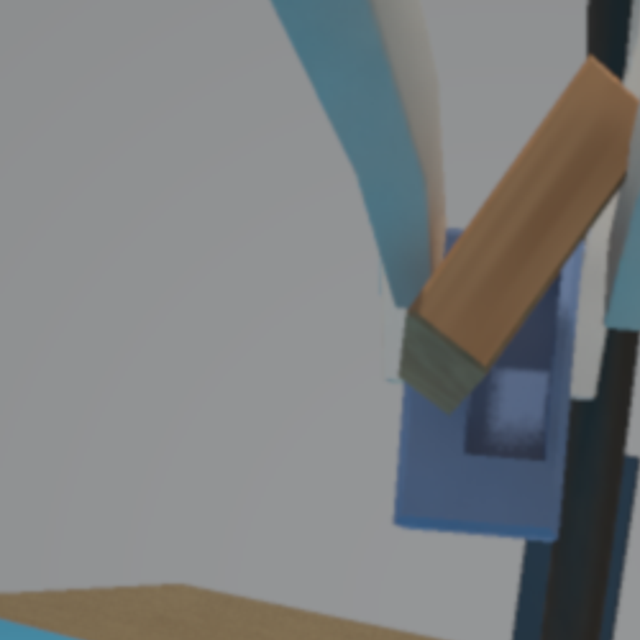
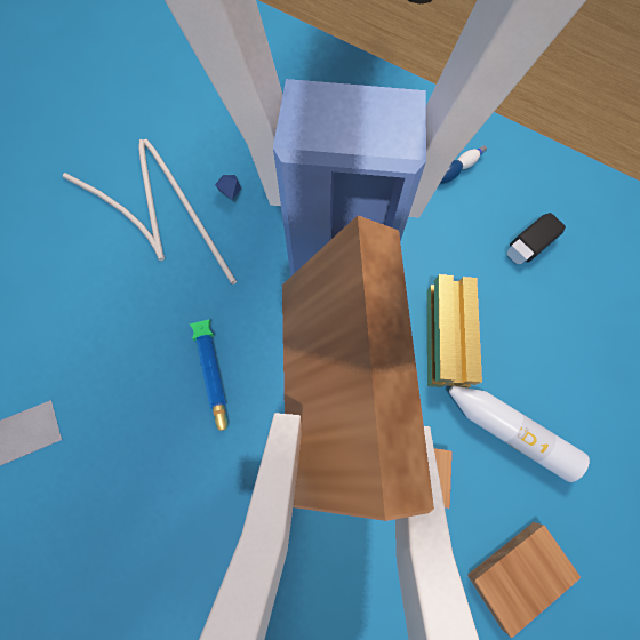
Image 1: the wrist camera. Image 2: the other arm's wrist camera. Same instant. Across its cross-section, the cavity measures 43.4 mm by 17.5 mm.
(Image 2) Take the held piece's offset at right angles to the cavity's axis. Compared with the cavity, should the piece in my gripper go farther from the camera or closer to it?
It should go farther from the camera.
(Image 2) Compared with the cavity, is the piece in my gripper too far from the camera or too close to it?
It's too close to the camera.
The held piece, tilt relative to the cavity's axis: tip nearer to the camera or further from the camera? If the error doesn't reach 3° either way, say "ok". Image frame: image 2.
Nearer
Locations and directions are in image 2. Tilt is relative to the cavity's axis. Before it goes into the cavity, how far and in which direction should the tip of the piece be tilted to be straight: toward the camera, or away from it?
4° away from the camera
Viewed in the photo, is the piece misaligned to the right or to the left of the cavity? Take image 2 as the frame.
Left
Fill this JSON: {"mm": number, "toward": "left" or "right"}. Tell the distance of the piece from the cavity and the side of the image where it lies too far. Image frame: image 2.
{"mm": 6.7, "toward": "left"}
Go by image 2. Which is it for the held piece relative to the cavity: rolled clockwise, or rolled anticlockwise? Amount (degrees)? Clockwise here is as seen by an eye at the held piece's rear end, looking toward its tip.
Clockwise, 31°
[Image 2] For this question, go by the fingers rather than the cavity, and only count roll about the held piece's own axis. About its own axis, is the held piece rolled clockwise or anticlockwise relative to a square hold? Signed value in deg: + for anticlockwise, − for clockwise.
-32
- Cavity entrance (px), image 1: x=513, y=353
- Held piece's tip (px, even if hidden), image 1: x=480, y=317
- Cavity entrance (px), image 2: x=359, y=233
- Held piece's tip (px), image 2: x=333, y=258
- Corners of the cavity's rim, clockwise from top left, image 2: x=331, y=171, x=405, y=177, x=378, y=275, x=328, y=271
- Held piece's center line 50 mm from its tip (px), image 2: x=346, y=450
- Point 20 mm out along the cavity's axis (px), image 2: x=355, y=293
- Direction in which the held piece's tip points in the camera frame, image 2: [-0.06, -0.95, 0.30]
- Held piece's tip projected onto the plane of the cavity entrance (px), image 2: x=336, y=223
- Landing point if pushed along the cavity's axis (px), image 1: x=482, y=333
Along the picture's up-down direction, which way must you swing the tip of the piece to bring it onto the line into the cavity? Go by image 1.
Downward
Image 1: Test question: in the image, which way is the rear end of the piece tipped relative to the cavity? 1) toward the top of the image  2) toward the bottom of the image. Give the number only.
2
